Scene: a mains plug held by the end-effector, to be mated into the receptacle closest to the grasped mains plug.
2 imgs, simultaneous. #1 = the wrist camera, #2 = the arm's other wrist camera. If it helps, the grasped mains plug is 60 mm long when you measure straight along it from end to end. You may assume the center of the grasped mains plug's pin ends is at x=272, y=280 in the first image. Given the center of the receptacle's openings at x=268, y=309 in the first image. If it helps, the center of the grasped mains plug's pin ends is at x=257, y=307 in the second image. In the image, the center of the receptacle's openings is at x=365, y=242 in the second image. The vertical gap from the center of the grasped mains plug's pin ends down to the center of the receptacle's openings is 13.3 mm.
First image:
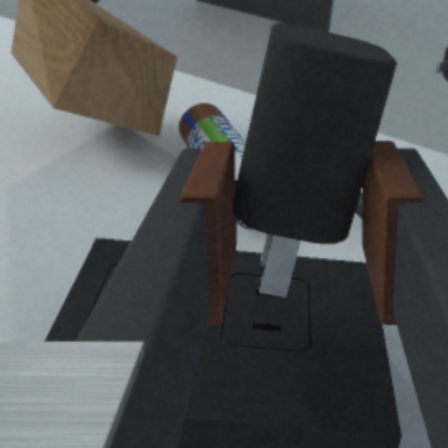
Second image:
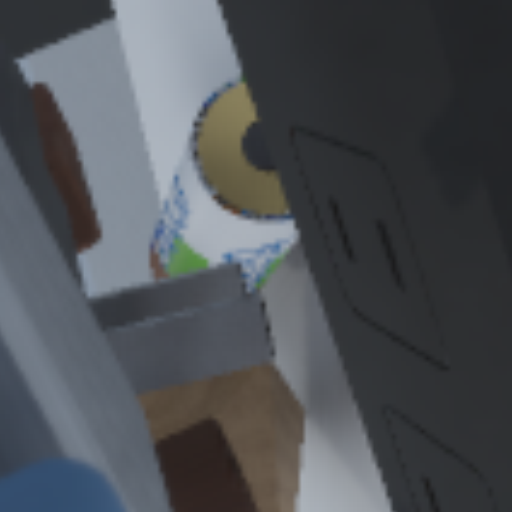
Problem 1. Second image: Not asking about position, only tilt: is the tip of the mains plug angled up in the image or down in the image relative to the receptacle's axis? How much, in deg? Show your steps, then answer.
Tip at x=257, y=307
10 mm back along its center line: x=155, y=333
If it were straight, that would be at x=161, y=350
The difference has a component of 17.8 px up in the image
At about 10.58 px/mm, that's 17.8 / 10.58 = 1.7 mm
Its rear end leans asin(1.7 / 10) = 10° that way, so its tip points down in the image
Answer: 10° down
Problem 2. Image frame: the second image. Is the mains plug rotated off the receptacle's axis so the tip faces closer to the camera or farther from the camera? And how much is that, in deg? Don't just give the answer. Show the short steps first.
If it were straight, the mains plug would be seen about 78° from end-on
It's seen about 84° from end-on
Its rear end leans 84 - 78 = 6° farther from the camera, so its tip points closer to the camera
Answer: 6° closer
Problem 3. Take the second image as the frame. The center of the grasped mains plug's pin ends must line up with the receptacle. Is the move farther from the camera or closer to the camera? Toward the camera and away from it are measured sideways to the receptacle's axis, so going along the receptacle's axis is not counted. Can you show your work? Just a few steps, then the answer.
The second image: tip at x=257, y=307, receptacle at x=365, y=242
The first image: tip at x=272, y=280, receptacle at x=268, y=309
Let g be the gap along the axis, d the offset away from the second image's camera, and s the offset downward in the second image
s ≈ 1.6 mm
In the second image it looks 11.6 mm out along the axis: 0.96 g + 0.27 d = 11.6
In the first image it looks 6.8 mm out along the axis: 0.76 g + 0.61 d - 0.23 s = 6.8
Solving: g = 13.5 mm, d = -5.1 mm
Answer: farther
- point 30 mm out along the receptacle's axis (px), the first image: x=279, y=210
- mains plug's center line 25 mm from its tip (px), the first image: x=296, y=185
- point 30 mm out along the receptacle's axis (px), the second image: x=86, y=364
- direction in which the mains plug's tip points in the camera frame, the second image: [0.97, -0.24, -0.07]
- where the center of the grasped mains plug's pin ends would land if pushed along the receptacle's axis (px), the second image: x=384, y=251
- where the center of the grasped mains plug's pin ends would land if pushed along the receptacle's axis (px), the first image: x=267, y=323
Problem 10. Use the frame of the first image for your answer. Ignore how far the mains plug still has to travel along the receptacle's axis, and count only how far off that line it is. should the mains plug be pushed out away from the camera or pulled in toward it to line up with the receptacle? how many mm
pushed out away from the camera, 5.0 mm
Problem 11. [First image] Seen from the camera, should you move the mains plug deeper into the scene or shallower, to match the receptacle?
Deeper
